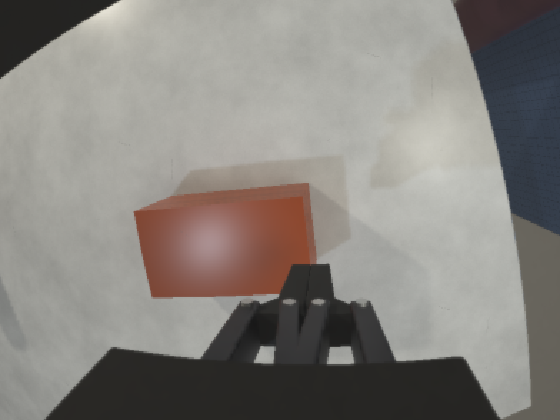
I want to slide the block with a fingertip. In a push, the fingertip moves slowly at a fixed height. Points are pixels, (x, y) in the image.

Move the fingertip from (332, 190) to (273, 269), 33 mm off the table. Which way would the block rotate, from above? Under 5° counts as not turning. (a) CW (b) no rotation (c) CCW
a
